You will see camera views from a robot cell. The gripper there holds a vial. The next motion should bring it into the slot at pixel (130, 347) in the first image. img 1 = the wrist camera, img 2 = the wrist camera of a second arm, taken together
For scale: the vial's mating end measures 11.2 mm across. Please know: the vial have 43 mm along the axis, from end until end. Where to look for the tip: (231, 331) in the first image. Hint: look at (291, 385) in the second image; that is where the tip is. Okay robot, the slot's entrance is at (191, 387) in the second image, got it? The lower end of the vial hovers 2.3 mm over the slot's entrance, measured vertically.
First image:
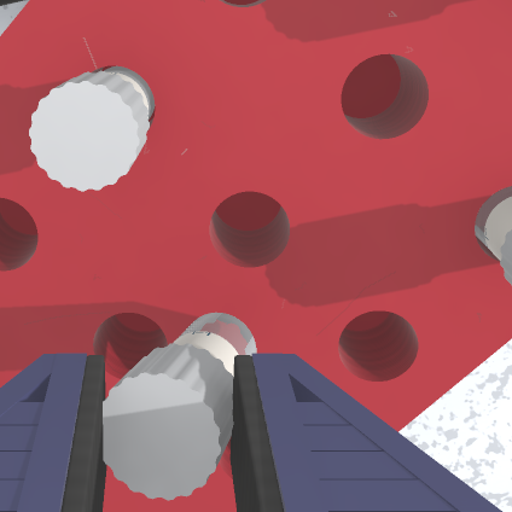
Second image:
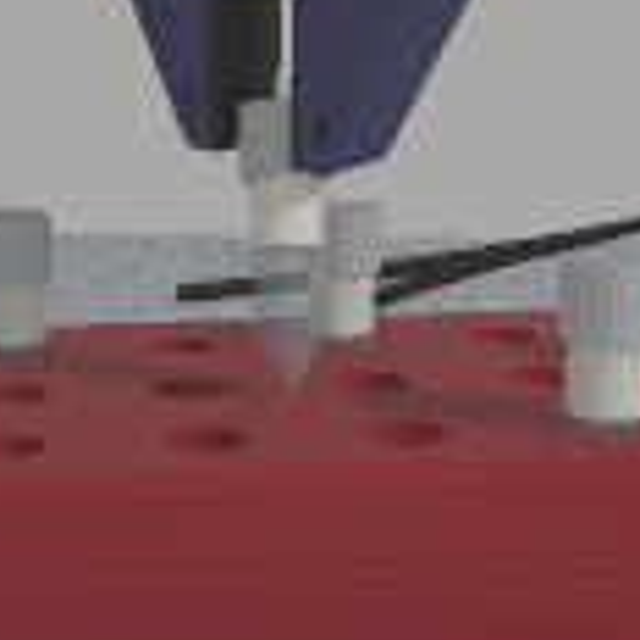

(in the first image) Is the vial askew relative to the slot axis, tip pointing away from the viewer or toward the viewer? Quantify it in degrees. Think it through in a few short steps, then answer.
Tip at (231, 331)
30 mm back along its center line: (187, 394)
If it were straight, that would be at (231, 439)
The difference has a component of 32.8 px toward the viewer
At about 7.07 px/mm, that's 32.8 / 7.07 = 4.6 mm
Its rear end leans asin(4.6 / 30) = 9° that way, so its tip points away from the viewer
Answer: away, 9 degrees

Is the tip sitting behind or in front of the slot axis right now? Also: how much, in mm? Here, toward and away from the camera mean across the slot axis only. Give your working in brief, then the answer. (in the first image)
The first image: tip at (231, 331), slot at (130, 347)
The second image: tip at (291, 385), slot at (191, 387)
Let g be the gap along the axis, d the offset away from the first image's camera, and s the offset to the right in the first image
s ≈ 16.4 mm
In the first image it looks -6.9 mm out along the axis: 0.48 g + 0.87 d - 0.12 s = -6.9
In the second image it looks 0.1 mm out along the axis: 0.97 g - 0.16 d - 0.2 s = 0.1
Solving: g = 2.3 mm, d = -7.0 mm
Answer: in front, 7.0 mm

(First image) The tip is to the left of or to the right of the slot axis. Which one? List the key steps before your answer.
Tip at (231, 331), slot at (130, 347)
Gap along the axis ≈ 2.3 mm
Pushed straight in, it lands at (231, 325)
Its miss has a component of 97.2 px to the right
Scale that way ≈ 5.92 px/mm
Offset = 97.2 / 5.92 = 16.4 mm
Answer: right

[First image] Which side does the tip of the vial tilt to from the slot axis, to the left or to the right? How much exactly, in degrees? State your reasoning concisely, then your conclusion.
Tip at (231, 331)
30 mm back along its center line: (187, 394)
If it were straight, that would be at (231, 439)
The difference has a component of 50.7 px to the left
At about 8.05 px/mm, that's 50.7 / 8.05 = 6.3 mm
Its rear end leans asin(6.3 / 30) = 12° that way, so its tip points to the right
Answer: right, 12 degrees

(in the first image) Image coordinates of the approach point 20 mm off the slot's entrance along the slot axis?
(111, 411)

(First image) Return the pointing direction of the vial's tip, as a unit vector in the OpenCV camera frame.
[0.28, -0.07, 0.96]

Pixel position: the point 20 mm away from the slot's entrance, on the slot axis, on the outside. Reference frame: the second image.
(189, 264)

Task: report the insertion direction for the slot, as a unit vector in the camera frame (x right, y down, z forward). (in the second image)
[0.02, 0.97, 0.25]

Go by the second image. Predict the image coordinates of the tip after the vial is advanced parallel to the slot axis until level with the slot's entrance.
(291, 399)
